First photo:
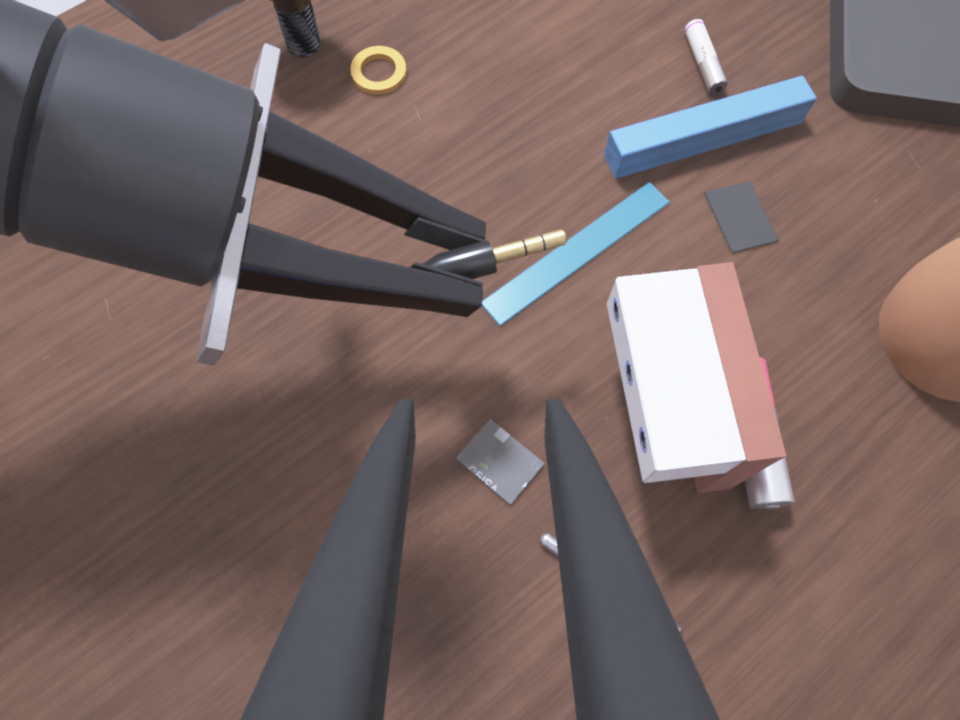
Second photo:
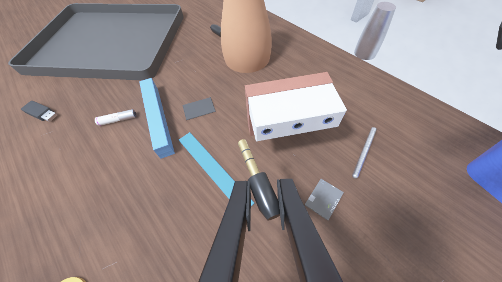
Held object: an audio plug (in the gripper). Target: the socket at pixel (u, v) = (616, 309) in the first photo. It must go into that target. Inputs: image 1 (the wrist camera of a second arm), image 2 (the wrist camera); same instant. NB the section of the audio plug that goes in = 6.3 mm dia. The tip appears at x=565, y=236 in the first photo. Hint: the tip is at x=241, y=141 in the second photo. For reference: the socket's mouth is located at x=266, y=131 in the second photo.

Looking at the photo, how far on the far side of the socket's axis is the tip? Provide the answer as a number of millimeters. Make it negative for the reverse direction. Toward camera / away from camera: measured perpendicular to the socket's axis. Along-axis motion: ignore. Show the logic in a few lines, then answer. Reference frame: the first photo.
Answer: The first photo: tip at x=565, y=236, socket at x=616, y=309
The second photo: tip at x=241, y=141, socket at x=266, y=131
Let g be the gap along the axis, d the offset away from the first photo's camera, and s the offset downward in the first photo
s ≈ -31.1 mm
In the first photo it looks 16.4 mm out along the axis: 0.97 g + 0.23 d + 0.01 s = 16.4
In the second photo it looks -19.4 mm across the axis (right is positive): -0.59 d + 0.81 s = -19.4
Solving: g = 19.6 mm, d = -9.8 mm
Answer: -9.8

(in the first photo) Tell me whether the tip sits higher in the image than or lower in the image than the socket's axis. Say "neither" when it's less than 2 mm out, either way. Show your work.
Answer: Tip at x=565, y=236, socket at x=616, y=309
Gap along the axis ≈ 19.6 mm
Pushed straight in, it lands at x=615, y=231
Its miss has a component of 78.4 px up in the image
Scale that way ≈ 2.52 px/mm
Offset = 78.4 / 2.52 = 31.1 mm
Answer: Higher

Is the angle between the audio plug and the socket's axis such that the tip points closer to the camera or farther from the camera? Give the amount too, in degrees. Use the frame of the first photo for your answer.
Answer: Farther, 4°
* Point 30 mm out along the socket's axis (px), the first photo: x=543, y=318
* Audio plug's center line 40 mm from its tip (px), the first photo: x=466, y=263
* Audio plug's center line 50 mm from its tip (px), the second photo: x=269, y=206
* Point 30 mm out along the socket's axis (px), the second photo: x=275, y=161
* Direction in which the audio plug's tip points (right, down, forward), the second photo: [-0.35, -0.79, 0.51]
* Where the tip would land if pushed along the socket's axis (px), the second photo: x=237, y=119

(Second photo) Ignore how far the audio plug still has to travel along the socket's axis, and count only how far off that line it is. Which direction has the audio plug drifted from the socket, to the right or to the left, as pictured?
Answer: It has drifted to the left.

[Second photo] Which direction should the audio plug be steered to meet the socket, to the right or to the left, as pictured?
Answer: It should be steered to the right.
